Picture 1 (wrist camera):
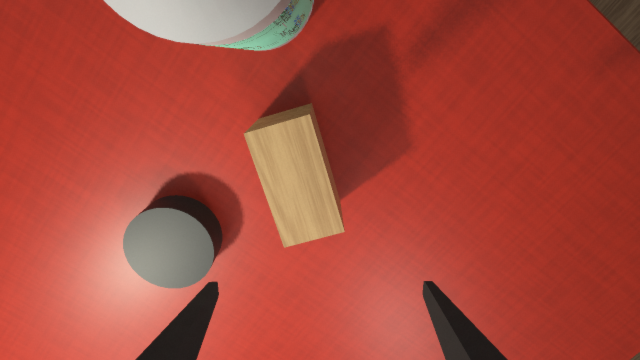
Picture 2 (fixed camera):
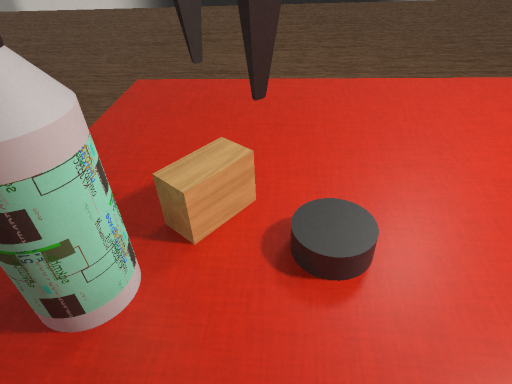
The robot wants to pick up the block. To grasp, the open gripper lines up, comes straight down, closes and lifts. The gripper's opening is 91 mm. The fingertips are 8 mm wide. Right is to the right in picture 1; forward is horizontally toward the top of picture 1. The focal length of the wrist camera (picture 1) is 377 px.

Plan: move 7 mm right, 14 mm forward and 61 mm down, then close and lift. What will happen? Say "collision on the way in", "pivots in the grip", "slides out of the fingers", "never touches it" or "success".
success
